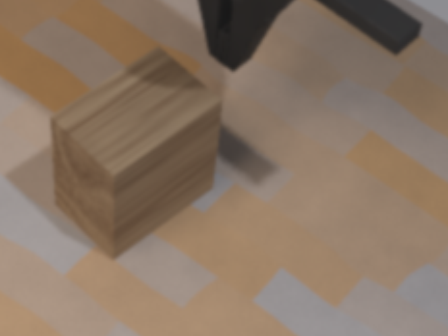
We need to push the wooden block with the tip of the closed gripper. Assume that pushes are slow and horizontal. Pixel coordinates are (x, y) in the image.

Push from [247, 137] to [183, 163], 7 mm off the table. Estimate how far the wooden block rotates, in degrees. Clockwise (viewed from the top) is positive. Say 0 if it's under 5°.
0
